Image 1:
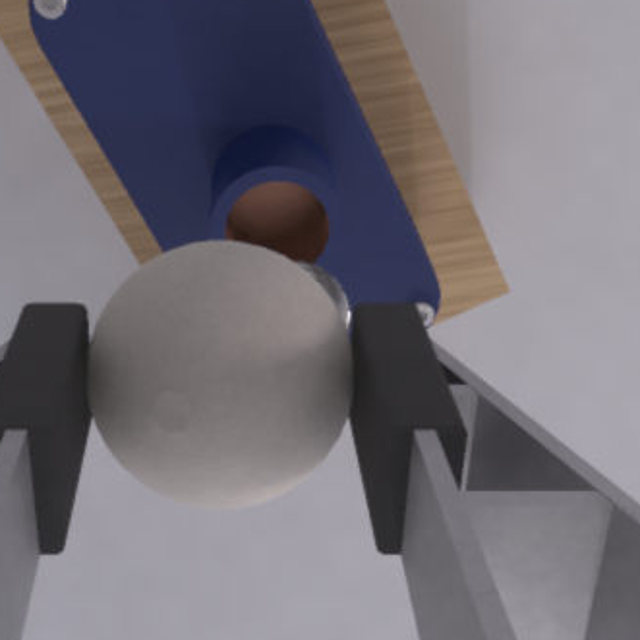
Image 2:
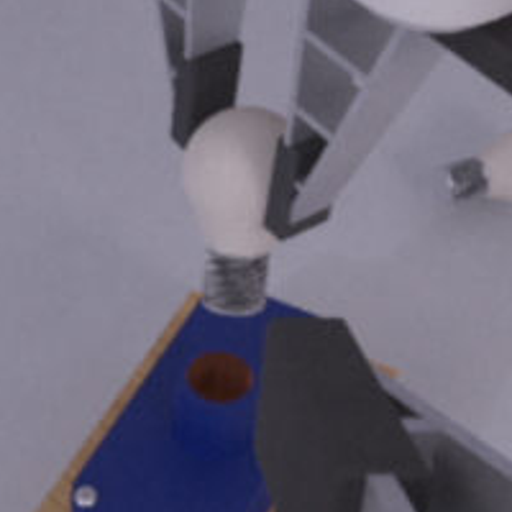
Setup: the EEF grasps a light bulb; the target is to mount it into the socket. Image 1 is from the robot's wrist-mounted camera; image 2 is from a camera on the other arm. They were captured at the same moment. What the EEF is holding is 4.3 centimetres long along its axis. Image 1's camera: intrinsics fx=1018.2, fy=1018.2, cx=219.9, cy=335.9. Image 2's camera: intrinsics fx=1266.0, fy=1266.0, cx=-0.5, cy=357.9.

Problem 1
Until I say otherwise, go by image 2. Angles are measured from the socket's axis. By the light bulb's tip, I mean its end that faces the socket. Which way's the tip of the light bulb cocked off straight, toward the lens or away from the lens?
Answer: Toward
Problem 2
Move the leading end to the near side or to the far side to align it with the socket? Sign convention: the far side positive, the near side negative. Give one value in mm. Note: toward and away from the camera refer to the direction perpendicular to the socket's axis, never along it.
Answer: +1.0
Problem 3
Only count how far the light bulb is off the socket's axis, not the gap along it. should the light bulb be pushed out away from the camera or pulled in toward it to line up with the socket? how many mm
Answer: pushed out away from the camera, 1.0 mm
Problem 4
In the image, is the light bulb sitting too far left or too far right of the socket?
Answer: Right
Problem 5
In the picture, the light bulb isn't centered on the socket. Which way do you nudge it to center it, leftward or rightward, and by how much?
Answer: Leftward, 0.9 mm
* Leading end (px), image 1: (297, 313)
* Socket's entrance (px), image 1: (277, 230)
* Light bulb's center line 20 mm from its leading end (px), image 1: (250, 350)
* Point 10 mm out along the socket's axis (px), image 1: (280, 258)
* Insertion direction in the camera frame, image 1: [0.01, -0.48, 0.88]
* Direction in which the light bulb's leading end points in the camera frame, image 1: [0.32, -0.22, 0.92]
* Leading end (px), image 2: (232, 303)
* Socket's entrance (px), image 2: (219, 376)
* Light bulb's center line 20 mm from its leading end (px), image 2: (241, 216)
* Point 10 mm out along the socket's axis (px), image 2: (222, 349)
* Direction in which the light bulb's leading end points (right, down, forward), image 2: [-0.01, 0.89, 0.45]
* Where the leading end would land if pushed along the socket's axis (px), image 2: (222, 380)
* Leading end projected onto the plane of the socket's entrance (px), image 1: (286, 230)
